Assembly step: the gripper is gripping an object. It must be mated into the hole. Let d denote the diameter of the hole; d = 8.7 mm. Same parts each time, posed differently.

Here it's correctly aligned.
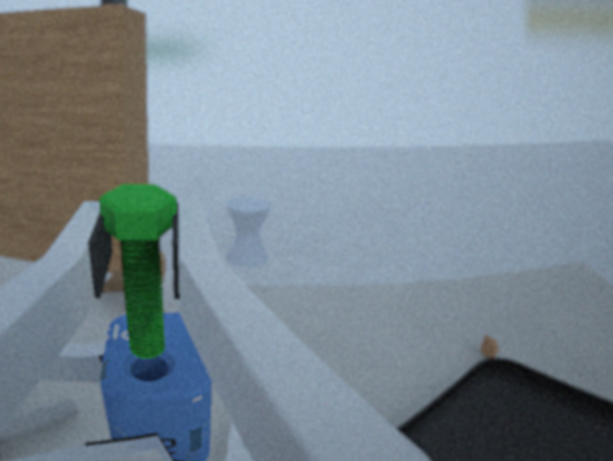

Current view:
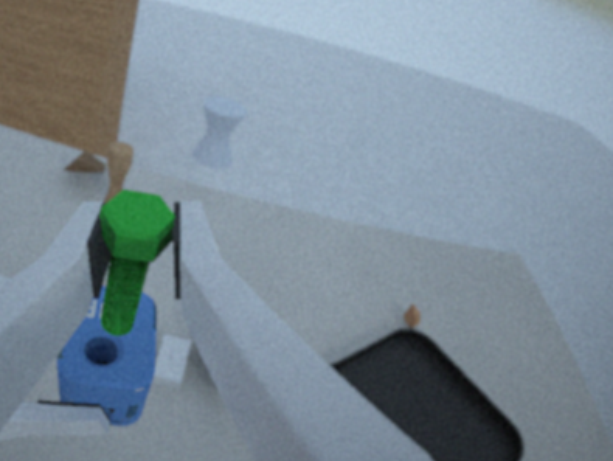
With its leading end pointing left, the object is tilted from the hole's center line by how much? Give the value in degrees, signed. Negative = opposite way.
+2

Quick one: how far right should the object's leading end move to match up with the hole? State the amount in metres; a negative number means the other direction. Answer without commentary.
-0.0029

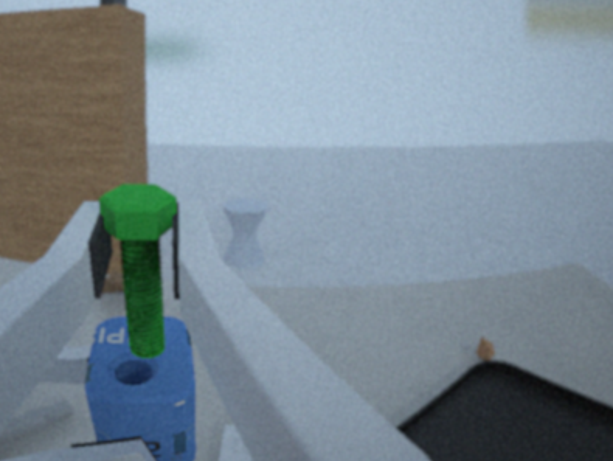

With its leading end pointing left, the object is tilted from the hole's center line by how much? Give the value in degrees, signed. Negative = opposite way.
0

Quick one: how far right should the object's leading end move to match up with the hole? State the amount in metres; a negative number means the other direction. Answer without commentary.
-0.0036

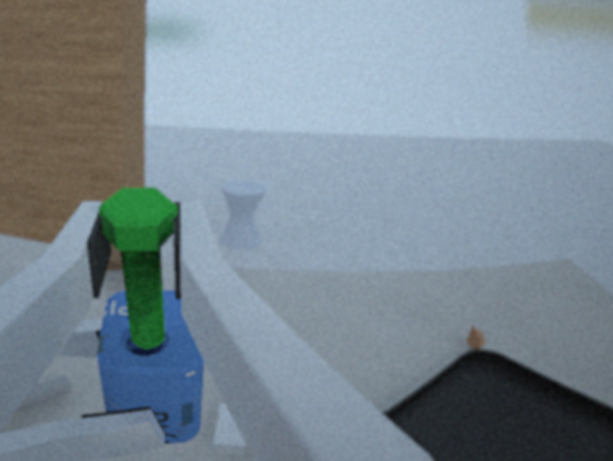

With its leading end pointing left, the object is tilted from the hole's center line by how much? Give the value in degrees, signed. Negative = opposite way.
-2

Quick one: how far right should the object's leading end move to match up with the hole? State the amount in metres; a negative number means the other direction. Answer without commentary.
-0.0009

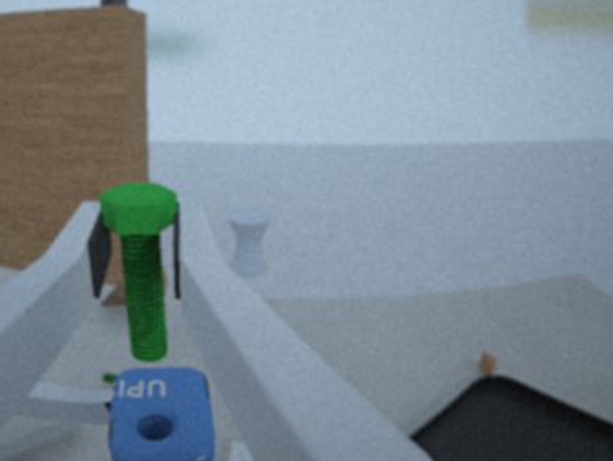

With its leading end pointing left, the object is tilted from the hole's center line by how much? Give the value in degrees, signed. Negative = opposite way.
0

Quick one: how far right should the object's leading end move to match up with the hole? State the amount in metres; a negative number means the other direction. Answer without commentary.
-0.0004

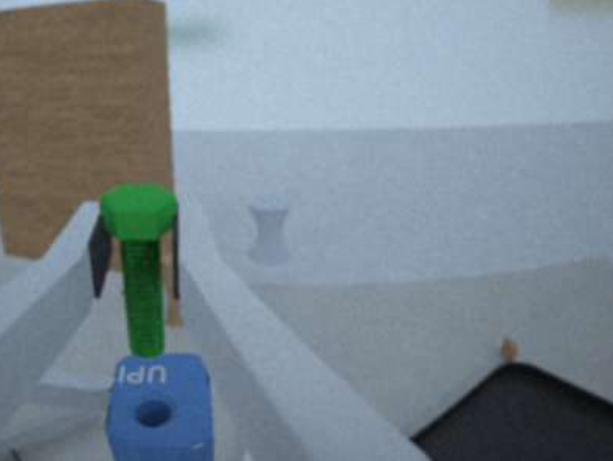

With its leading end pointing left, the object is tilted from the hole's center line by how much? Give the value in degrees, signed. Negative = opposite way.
+2

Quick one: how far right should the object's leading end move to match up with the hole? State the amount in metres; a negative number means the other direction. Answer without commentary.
-0.0011

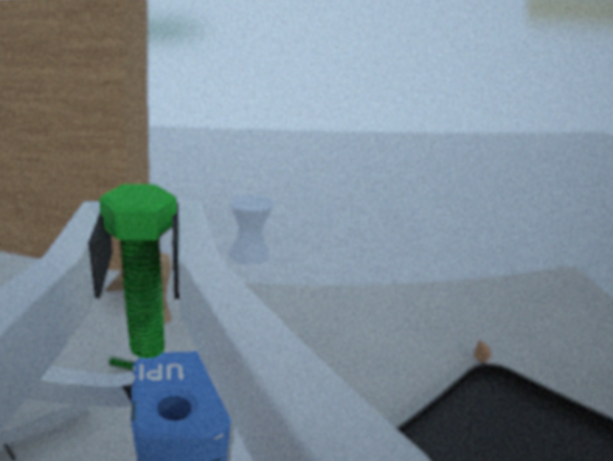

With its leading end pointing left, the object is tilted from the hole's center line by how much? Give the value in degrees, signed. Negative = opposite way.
0

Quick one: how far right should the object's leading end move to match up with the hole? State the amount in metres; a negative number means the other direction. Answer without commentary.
+0.0053

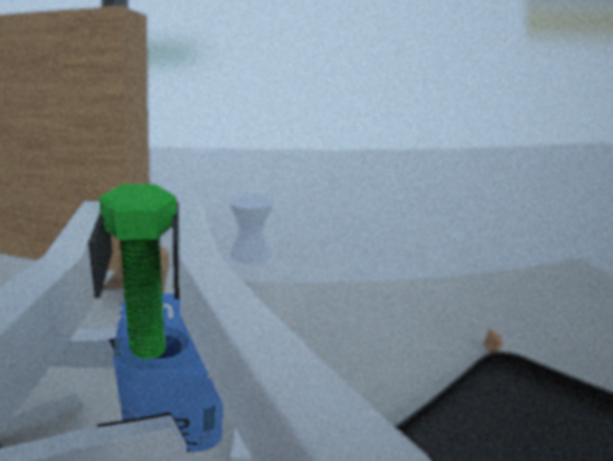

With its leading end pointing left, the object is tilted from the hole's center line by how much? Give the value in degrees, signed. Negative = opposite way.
0

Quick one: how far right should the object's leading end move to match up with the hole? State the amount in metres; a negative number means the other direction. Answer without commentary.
+0.0033
